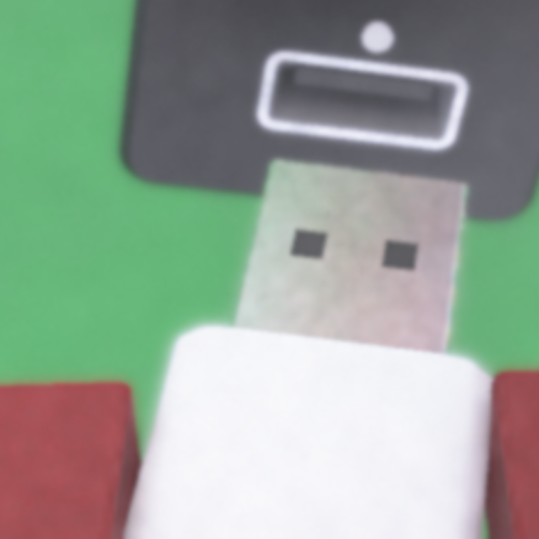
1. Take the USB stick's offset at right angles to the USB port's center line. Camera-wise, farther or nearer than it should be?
Nearer
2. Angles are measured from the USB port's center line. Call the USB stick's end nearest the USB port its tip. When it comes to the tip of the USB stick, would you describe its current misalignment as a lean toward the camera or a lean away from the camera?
Toward
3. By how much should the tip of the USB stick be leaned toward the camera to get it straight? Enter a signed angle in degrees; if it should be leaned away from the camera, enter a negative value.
-17°
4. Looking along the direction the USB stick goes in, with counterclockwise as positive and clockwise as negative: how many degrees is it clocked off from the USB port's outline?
9°
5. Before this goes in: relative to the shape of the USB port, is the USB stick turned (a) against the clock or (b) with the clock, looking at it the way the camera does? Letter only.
a
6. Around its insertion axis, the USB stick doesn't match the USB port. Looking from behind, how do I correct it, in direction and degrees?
Clockwise by 9°
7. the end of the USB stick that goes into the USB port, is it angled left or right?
right
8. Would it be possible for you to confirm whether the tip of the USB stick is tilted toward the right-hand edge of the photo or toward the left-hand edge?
It is tilted toward the right-hand edge.
